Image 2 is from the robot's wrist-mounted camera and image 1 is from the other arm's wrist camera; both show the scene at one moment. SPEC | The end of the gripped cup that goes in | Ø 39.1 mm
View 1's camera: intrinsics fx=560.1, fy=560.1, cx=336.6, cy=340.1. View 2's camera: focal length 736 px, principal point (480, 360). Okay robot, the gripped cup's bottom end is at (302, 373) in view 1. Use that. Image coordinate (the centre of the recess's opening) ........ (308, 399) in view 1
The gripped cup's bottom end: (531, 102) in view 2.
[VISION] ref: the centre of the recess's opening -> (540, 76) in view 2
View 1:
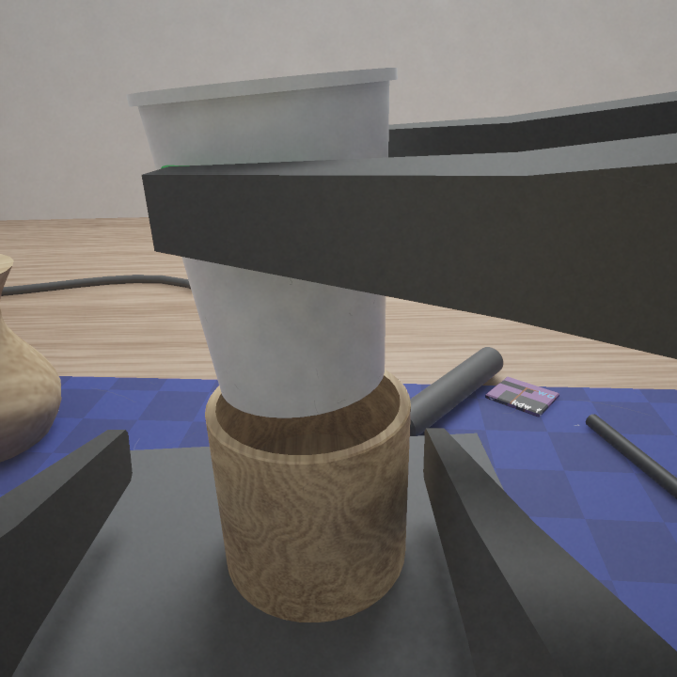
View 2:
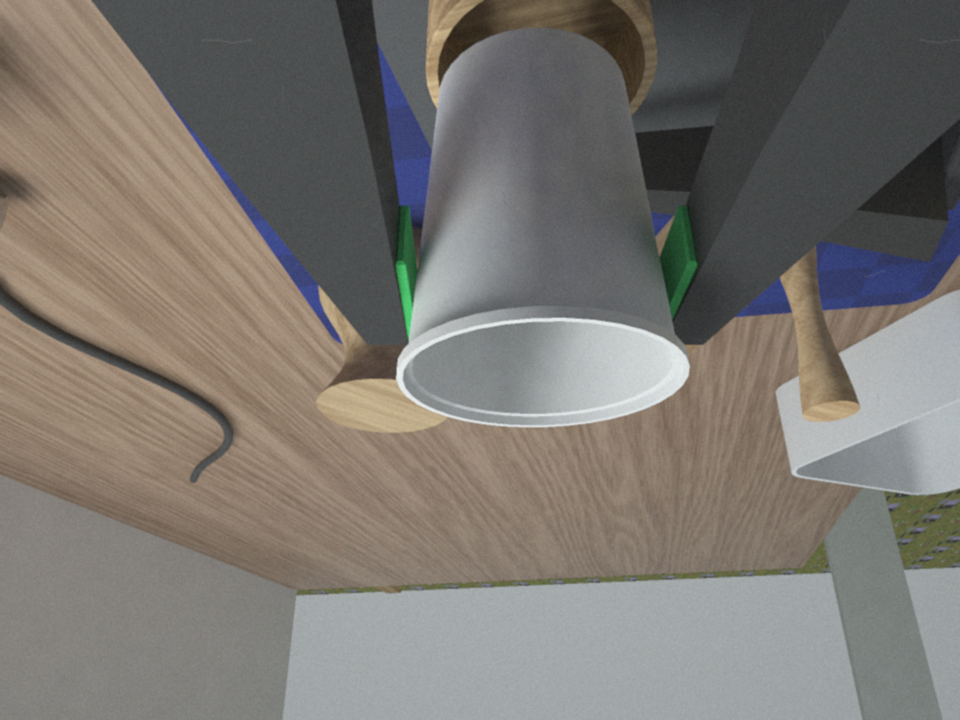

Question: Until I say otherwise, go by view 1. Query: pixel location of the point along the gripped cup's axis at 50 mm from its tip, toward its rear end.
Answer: (273, 154)

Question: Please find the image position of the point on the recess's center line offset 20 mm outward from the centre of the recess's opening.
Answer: (304, 322)

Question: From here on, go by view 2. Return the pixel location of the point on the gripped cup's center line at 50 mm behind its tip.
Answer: (538, 314)

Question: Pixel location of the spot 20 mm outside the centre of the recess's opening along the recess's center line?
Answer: (544, 147)

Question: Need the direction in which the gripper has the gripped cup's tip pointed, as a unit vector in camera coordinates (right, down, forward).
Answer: [0.00, -0.92, 0.40]

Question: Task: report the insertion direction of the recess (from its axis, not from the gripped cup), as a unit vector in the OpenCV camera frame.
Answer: [0.00, -0.89, 0.46]

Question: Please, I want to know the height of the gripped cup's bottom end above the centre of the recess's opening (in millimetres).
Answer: 5.7 mm

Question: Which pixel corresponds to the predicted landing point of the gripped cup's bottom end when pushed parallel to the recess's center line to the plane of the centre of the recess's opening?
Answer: (530, 83)

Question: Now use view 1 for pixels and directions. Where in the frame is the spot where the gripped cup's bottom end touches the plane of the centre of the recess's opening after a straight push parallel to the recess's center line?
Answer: (303, 393)

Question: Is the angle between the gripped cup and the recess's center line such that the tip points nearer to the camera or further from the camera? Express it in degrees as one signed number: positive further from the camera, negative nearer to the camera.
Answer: -1

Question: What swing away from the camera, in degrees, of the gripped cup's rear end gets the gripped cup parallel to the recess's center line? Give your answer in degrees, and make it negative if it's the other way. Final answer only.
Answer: -1

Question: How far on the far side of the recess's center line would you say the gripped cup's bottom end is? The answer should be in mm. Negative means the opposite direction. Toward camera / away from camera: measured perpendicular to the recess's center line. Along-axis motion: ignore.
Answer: 2.5

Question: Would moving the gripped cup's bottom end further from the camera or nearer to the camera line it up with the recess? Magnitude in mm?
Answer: nearer, 2.5 mm

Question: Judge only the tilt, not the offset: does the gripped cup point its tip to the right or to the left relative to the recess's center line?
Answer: right

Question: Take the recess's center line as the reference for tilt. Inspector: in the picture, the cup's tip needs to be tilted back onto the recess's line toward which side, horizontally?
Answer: Left
